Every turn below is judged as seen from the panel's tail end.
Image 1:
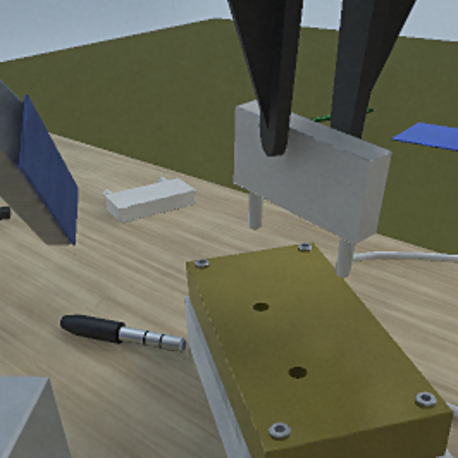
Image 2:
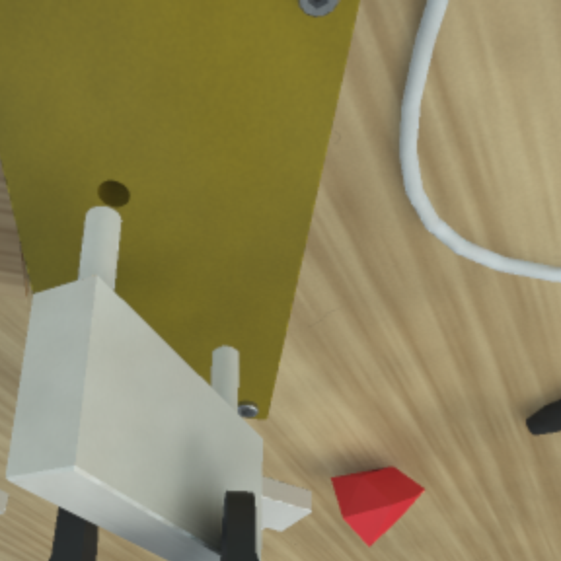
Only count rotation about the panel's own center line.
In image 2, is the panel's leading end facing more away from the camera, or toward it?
away

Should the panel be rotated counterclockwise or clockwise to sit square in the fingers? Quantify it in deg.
clockwise, 29°

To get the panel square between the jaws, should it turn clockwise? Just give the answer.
yes
